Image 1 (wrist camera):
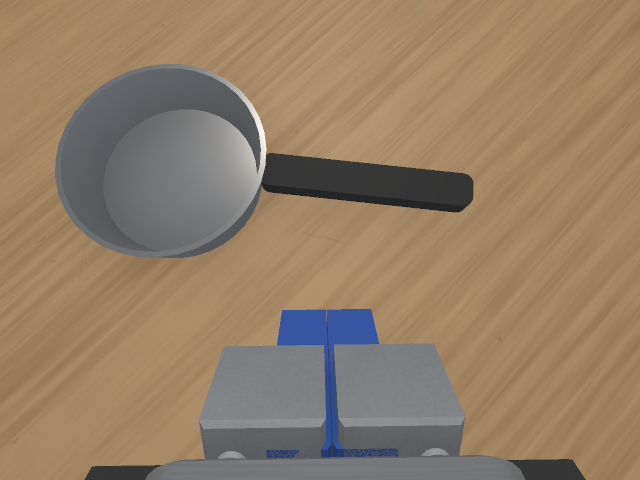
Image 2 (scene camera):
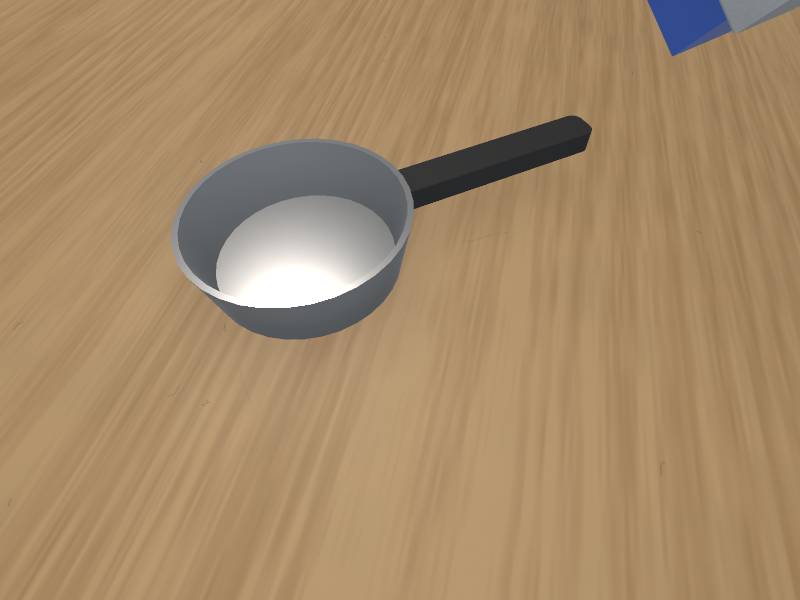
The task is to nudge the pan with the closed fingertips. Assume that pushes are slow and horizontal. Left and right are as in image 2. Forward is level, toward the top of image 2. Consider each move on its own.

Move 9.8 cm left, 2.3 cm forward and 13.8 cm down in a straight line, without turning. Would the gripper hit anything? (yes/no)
yes

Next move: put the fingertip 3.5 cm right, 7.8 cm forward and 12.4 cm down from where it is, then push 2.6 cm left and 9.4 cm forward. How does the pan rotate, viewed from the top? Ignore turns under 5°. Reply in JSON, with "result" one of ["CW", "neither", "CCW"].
{"result": "CCW"}

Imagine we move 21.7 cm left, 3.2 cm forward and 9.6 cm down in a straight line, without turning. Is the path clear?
Yes.

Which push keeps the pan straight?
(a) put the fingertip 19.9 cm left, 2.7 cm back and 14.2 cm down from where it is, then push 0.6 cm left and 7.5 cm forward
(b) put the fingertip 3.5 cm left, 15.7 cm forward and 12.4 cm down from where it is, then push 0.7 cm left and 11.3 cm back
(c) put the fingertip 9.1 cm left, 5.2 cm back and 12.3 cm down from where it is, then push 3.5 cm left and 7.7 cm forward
(c)

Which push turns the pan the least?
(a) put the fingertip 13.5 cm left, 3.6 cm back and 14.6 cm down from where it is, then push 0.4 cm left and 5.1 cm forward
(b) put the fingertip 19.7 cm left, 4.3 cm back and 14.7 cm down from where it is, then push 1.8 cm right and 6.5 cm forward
(a)
